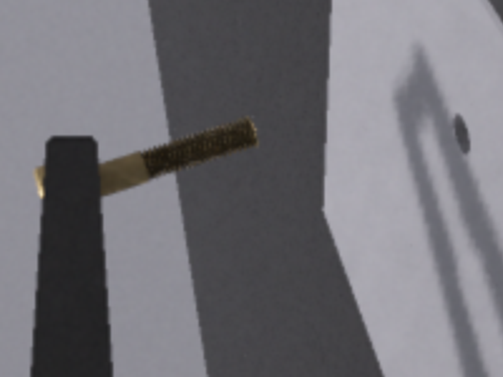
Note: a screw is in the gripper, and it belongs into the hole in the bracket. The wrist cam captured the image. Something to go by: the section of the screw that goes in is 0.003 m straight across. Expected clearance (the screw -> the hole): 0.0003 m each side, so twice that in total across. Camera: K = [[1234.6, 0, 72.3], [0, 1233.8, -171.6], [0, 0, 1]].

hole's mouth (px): x=462, y=134
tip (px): x=252, y=130
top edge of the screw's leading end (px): x=247, y=115
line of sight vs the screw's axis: 80°
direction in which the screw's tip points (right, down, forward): [0.95, -0.28, 0.11]
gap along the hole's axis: 17.7 mm
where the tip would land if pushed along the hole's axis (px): x=438, y=103

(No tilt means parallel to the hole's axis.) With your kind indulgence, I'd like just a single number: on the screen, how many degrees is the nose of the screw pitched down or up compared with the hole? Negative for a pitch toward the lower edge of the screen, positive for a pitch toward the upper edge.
+9°

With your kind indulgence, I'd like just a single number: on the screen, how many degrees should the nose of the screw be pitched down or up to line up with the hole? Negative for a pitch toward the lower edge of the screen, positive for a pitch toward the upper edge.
-9°

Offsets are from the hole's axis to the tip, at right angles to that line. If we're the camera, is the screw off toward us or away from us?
away from us
